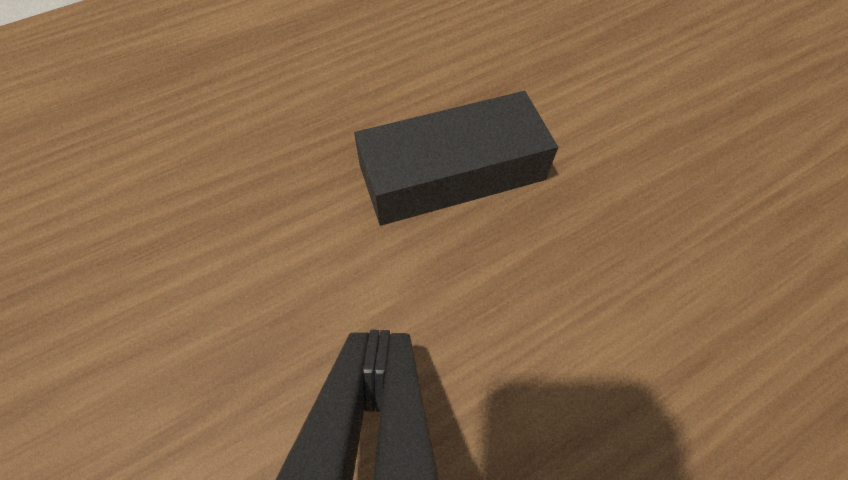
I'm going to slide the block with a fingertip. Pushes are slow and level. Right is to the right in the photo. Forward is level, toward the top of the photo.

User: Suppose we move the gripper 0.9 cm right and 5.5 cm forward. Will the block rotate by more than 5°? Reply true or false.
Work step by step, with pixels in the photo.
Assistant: The push goes from (380, 348) to (417, 168).
In the photo, it goes mostly up.
The center of mass is at (453, 157). Projected to the push's height, it's at (454, 149).
The push's line passes left of the center of mass.
Pushing up, left of the center of mass, turns it clockwise.
Answer: true

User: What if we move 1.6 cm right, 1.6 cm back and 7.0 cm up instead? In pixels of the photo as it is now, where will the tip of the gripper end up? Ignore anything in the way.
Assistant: (484, 305)
